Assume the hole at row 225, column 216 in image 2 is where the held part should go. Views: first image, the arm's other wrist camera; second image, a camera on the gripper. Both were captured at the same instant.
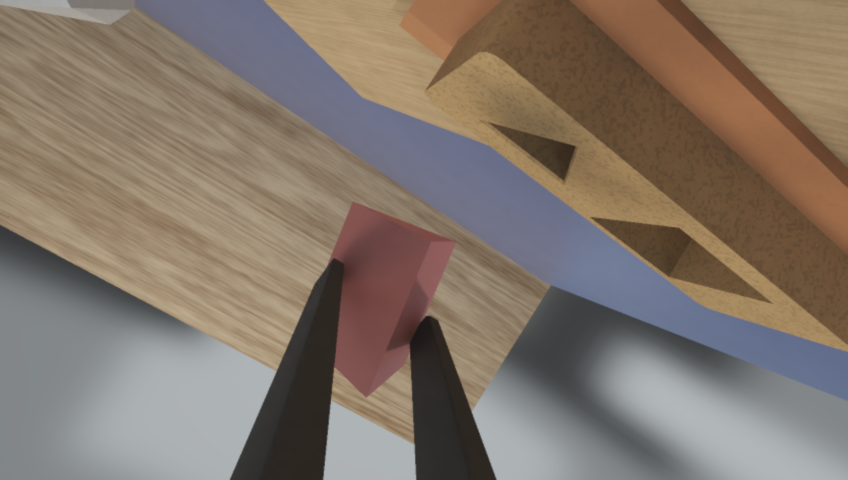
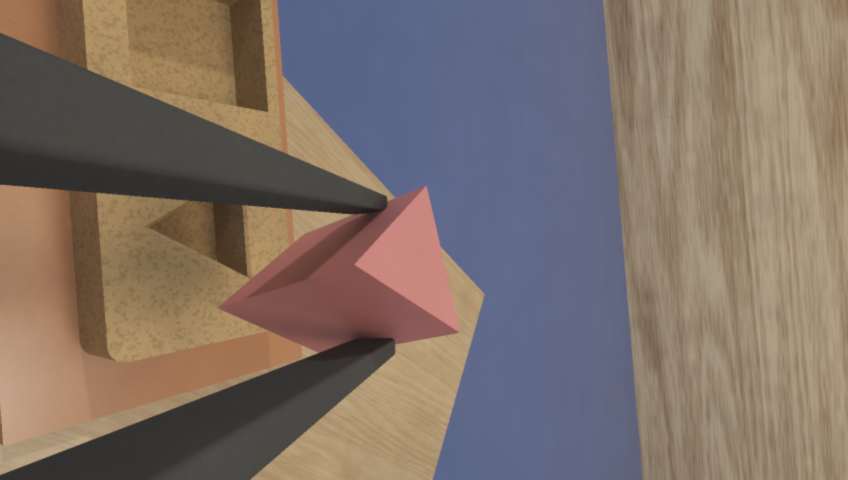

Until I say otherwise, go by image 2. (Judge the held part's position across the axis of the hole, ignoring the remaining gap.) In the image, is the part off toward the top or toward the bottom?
Bottom

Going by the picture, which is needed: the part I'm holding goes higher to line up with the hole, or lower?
higher

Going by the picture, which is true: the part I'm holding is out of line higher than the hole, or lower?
lower

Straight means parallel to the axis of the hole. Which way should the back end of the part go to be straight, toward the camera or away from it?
Toward the camera, by 3.9°.

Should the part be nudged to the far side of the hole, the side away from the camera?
Yes

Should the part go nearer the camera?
No

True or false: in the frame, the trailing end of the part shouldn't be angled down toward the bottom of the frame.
False
